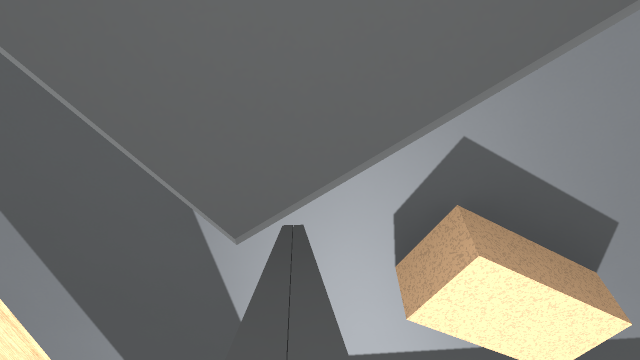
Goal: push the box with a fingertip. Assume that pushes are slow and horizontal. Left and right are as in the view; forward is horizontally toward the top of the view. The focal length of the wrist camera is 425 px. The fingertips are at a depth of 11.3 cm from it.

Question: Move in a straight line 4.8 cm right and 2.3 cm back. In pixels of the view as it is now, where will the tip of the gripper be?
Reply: (457, 291)

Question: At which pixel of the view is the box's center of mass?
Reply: (508, 294)

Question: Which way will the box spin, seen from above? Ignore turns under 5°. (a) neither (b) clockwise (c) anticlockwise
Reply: a

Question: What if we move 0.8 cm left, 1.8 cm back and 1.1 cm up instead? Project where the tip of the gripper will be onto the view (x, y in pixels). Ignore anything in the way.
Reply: (266, 315)

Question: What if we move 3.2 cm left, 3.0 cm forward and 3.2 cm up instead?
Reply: (83, 253)
